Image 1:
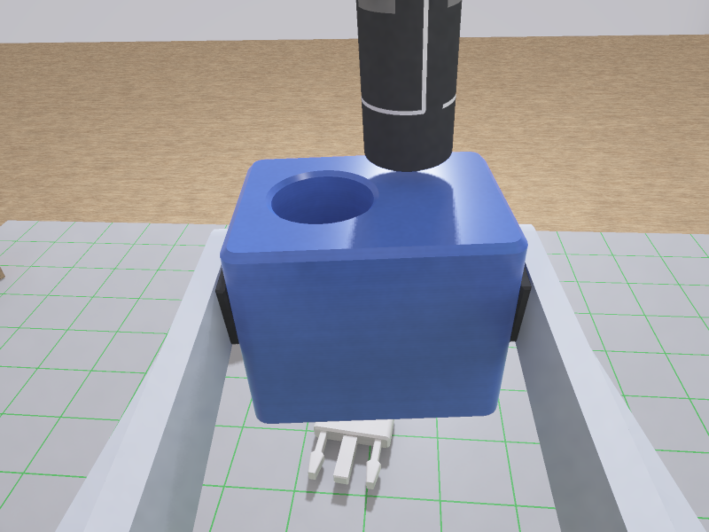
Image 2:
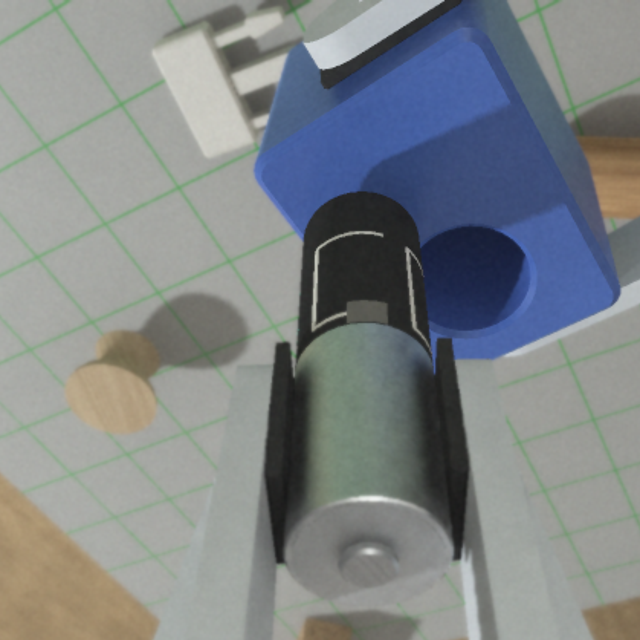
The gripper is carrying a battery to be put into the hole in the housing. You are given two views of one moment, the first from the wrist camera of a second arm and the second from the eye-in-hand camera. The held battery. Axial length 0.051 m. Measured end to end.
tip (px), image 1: (407, 151)
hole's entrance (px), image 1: (322, 195)
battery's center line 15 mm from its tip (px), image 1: (408, 57)
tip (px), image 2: (361, 243)
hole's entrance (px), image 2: (468, 284)
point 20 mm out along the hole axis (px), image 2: (473, 382)
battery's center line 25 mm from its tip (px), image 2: (364, 371)
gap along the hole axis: 3.4 mm
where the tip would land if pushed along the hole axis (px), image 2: (362, 229)
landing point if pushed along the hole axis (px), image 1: (407, 170)

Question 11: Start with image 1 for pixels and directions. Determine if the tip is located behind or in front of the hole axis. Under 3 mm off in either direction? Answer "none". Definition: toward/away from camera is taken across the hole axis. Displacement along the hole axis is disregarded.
behind

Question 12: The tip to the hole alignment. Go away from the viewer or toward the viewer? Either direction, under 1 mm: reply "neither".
toward

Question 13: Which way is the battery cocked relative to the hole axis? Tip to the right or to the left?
right

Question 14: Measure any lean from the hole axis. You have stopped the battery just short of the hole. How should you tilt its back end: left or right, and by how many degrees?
Right, 1.5°

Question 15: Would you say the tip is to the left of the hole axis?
no

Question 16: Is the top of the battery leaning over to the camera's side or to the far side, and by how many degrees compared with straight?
To the camera's side, 3.7 degrees.

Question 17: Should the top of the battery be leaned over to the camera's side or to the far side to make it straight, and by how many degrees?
To the far side, 3.7 degrees.
